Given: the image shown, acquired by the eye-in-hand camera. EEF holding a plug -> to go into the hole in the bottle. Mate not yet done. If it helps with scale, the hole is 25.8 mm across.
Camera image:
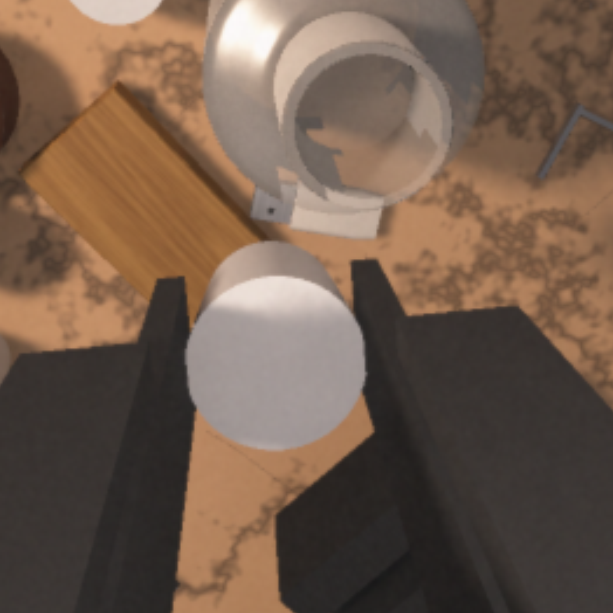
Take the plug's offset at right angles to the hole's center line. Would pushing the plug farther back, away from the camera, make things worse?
Yes
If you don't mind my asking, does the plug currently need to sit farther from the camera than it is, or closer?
closer
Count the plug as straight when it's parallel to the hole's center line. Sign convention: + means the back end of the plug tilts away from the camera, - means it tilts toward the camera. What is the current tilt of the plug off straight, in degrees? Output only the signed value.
-8
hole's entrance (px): (368, 127)
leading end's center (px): (271, 305)
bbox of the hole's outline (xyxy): [294, 54, 441, 198]
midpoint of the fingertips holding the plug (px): (273, 327)
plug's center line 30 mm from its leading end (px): (276, 360)
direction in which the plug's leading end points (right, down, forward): [-0.09, -0.18, 0.98]
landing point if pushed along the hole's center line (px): (269, 288)
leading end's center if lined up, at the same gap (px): (373, 138)
